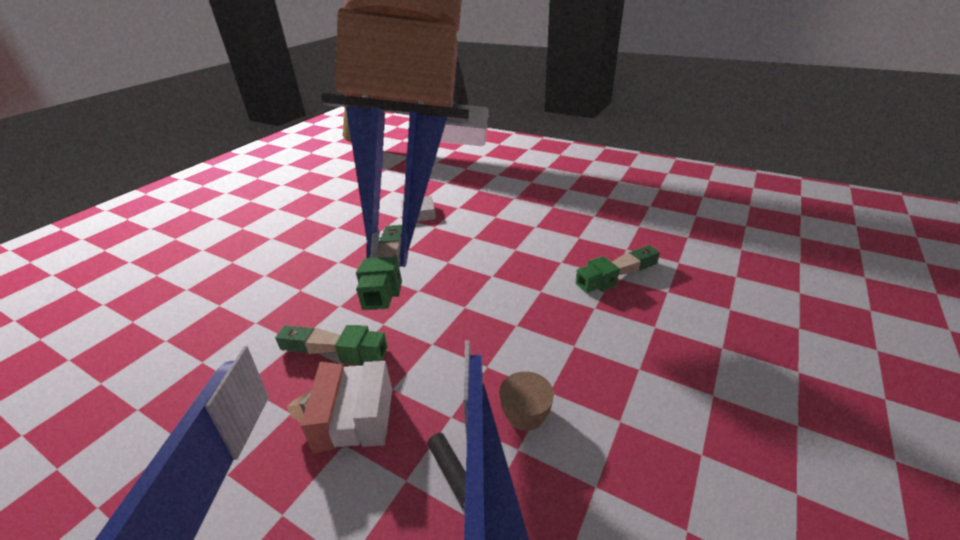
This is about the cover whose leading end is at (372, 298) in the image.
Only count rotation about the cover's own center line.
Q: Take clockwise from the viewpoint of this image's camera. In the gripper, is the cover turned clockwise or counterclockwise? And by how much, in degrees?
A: 11.2° counterclockwise
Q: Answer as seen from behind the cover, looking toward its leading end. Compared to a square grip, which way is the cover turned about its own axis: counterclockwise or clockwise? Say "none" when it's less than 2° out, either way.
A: Clockwise
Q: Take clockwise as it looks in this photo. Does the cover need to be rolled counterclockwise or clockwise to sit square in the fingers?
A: Clockwise
